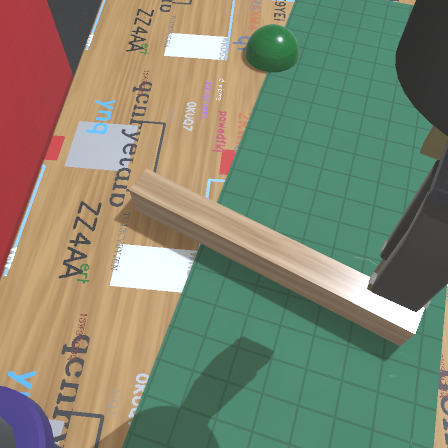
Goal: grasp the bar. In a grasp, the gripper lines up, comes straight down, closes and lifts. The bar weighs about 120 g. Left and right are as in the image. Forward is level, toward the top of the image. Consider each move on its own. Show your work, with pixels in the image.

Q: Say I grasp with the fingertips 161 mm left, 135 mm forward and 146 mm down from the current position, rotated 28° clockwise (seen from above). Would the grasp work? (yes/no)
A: Open fingertips: (104, 188) and (177, 149)
Their height above the table: 18 mm
Way in: clear.
Between the pads: nothing. They close 5 mm to the side of it.
Answer: no

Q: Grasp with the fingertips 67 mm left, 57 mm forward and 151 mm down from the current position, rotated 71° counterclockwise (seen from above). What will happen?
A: Open fingertips: (218, 221) and (283, 281)
Their height above the table: 12 mm
Way in: a finger hits the bar at (293, 266).
Answer: A finger hits the bar on the way in.

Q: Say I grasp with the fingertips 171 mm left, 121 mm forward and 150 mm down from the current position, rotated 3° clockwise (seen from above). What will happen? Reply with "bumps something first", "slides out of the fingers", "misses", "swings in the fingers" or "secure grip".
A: Open fingertips: (103, 215) and (153, 154)
Their height above the table: 13 mm
Way in: clear.
Between the pads: nothing. They close 6 mm to the side of it.
Answer: misses

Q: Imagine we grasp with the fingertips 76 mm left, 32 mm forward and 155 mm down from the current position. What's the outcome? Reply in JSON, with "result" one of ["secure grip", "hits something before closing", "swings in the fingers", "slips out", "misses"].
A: Open fingertips: (216, 320) and (258, 243)
Their height above the table: 9 mm
Way in: a finger hits the bar at (255, 221).
Answer: {"result": "hits something before closing"}
